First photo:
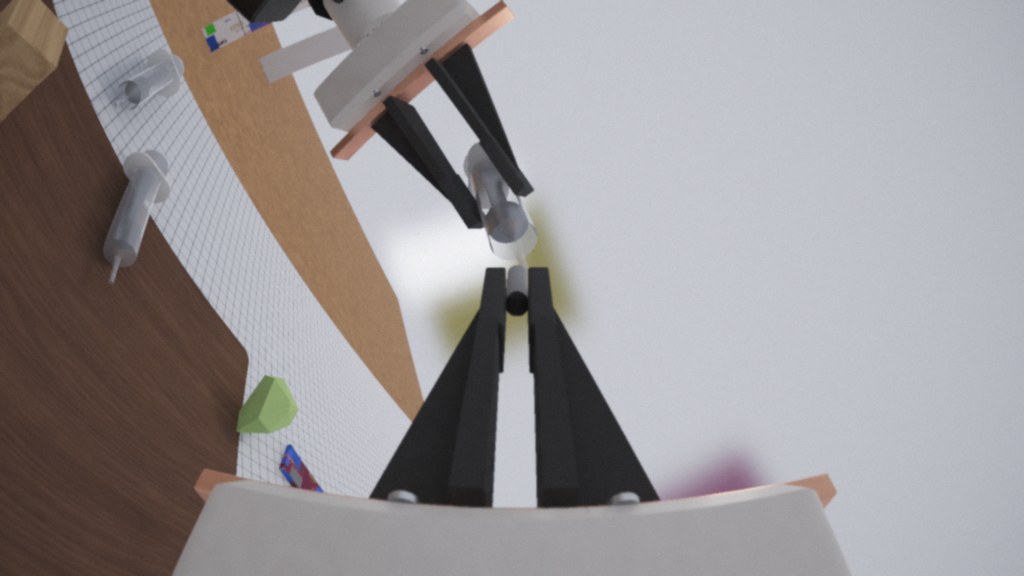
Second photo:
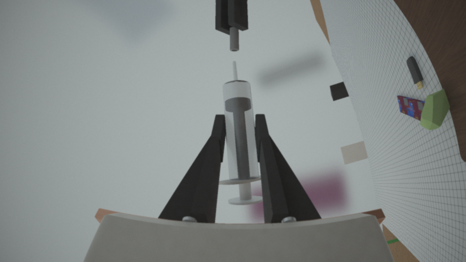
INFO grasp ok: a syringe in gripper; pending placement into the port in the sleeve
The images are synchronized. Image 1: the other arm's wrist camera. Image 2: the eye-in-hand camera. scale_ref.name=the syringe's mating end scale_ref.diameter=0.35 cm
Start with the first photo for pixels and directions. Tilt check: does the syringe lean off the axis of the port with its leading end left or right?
Right
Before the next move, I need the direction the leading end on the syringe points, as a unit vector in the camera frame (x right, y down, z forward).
[0.20, 0.61, -0.76]
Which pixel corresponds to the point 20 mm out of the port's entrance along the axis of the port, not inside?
[517, 250]
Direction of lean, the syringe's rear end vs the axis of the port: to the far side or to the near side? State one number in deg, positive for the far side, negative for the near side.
-9
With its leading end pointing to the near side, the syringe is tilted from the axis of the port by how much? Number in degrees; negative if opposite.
-9
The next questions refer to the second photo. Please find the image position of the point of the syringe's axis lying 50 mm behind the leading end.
[239, 121]
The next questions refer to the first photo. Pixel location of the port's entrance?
[517, 273]
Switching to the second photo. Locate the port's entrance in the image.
[234, 50]
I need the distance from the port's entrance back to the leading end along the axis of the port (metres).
0.0088 m
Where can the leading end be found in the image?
[234, 61]
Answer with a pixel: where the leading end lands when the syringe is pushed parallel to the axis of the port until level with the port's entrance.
[234, 51]
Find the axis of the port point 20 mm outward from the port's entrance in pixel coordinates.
[234, 74]
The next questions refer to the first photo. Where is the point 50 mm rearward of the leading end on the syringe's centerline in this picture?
[501, 209]
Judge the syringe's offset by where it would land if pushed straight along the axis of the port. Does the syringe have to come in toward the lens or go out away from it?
in
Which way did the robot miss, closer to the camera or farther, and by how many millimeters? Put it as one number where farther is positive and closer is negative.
+2.7 mm
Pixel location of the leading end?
[524, 268]
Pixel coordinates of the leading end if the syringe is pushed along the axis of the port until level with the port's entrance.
[524, 279]
